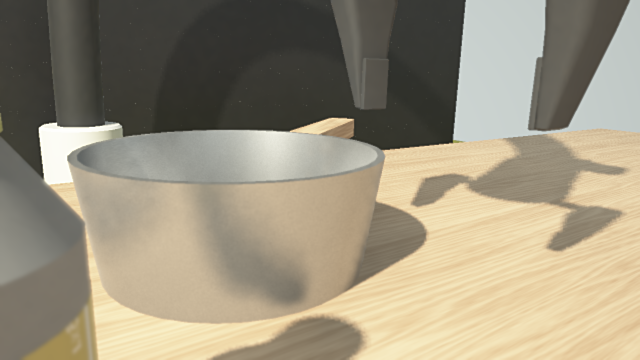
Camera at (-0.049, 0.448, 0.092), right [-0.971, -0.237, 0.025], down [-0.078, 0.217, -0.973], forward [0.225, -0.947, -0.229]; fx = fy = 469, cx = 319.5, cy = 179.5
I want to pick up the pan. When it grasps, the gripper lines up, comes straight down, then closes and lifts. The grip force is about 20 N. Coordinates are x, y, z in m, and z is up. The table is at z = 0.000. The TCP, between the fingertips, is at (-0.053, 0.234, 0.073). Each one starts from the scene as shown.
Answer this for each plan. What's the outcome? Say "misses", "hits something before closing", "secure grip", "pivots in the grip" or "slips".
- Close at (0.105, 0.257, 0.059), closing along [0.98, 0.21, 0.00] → misses
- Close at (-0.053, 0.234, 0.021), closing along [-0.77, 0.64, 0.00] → hits something before closing
